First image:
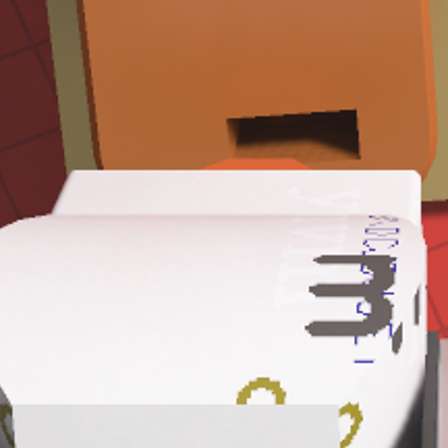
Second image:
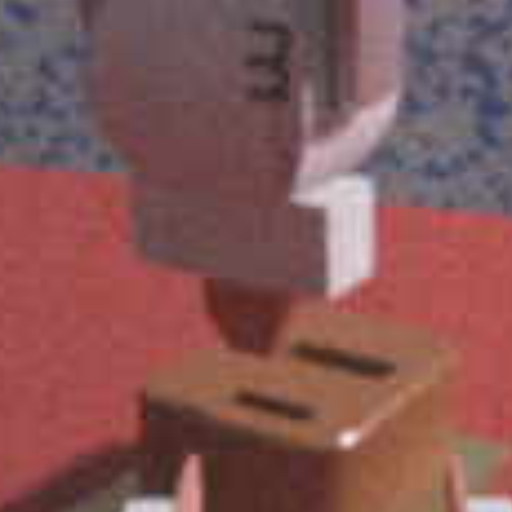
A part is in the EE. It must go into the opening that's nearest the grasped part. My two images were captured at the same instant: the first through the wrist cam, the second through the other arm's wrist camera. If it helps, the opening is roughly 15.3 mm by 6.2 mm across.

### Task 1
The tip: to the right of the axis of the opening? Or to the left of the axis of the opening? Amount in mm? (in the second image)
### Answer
3 mm left

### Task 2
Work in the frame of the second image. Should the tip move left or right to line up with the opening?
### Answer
Right

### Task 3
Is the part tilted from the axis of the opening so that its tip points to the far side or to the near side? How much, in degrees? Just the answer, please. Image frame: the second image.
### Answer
2.8° to the far side

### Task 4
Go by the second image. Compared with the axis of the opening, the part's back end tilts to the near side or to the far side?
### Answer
Near side

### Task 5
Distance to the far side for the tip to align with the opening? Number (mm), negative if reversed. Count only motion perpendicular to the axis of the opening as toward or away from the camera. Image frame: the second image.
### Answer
-1

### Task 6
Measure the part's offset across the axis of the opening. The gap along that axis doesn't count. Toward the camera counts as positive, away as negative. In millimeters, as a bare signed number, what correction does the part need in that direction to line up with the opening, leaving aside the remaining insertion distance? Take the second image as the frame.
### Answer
1

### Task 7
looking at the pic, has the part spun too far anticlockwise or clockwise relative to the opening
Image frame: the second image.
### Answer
clockwise

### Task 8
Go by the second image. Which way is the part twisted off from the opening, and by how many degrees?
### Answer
Clockwise, 3.5°

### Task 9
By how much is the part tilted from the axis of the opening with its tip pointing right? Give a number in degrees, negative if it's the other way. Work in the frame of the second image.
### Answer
4.8

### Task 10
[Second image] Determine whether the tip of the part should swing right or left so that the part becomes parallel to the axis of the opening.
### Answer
Left
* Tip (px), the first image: (261, 171)
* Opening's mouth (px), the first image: (293, 139)
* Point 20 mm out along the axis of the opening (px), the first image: (285, 201)
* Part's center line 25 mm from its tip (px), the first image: (235, 277)
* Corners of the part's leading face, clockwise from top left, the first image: (226, 158), (294, 158), (295, 183), (227, 183)
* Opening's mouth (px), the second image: (270, 405)
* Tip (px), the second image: (254, 351)
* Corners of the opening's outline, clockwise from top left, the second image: (220, 400), (240, 388), (320, 410), (302, 423)
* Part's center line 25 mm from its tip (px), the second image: (247, 207)
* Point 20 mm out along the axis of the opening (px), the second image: (276, 291)
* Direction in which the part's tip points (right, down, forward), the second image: [0.03, 0.94, 0.34]
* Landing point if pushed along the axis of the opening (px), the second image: (251, 401)
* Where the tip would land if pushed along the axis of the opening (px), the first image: (265, 144)

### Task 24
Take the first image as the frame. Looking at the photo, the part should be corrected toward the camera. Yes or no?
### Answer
Yes

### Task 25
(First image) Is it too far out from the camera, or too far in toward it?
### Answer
Too far out from the camera, 1 mm.

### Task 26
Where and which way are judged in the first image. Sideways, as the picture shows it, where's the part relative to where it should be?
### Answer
Too far left

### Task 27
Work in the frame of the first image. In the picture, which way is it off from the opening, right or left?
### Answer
left

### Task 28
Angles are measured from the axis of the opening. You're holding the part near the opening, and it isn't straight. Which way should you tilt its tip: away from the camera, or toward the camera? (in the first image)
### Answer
away
